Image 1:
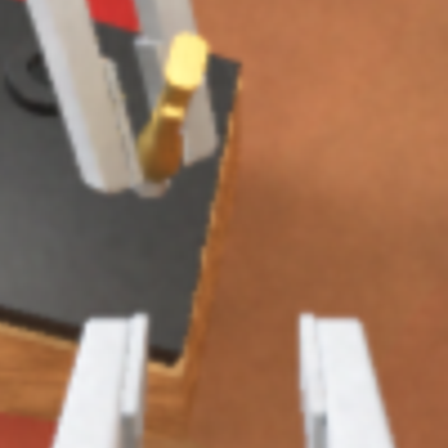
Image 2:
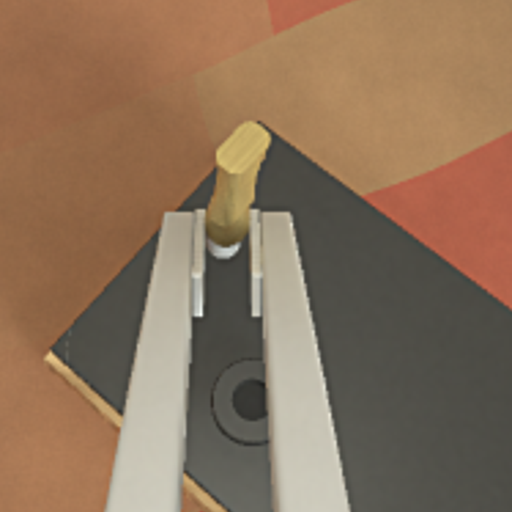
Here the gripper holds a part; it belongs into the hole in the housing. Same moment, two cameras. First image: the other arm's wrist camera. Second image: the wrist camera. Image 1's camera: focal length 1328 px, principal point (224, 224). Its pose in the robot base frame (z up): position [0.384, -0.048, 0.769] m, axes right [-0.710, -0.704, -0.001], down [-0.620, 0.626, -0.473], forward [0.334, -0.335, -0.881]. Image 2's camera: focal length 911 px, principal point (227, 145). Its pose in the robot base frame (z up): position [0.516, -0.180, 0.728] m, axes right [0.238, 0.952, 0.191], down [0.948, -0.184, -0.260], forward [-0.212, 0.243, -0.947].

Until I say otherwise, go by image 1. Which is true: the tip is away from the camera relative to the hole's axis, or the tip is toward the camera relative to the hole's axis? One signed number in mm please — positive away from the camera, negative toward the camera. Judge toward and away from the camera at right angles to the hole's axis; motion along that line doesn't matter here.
-20.1

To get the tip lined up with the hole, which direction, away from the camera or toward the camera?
Away

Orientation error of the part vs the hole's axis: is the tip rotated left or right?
Right

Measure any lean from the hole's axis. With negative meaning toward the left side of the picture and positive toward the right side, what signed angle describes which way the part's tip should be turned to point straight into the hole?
-3°

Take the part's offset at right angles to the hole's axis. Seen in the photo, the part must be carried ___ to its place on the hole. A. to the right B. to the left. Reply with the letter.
B

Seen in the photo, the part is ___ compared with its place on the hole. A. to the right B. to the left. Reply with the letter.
A

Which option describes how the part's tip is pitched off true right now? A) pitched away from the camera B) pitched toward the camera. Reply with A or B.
A
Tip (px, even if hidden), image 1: (148, 183)
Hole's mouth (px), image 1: (47, 68)
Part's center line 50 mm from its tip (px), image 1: (186, 64)
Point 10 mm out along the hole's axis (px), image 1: (53, 43)
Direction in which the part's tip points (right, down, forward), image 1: [-0.18, 0.39, 0.90]
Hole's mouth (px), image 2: (252, 399)
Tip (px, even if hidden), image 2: (222, 243)
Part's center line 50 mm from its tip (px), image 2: (242, 150)
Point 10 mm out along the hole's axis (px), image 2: (253, 391)
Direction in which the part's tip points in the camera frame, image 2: [-0.08, 0.42, 0.91]
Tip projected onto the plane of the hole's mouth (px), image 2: (222, 246)
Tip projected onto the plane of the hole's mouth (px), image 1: (146, 188)

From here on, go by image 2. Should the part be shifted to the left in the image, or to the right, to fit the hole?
It should be shifted to the right.

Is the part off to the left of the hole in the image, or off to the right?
It's off to the left.

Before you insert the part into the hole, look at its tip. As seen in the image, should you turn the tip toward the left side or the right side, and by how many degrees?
The right side, 4 degrees

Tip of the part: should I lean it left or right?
Right.
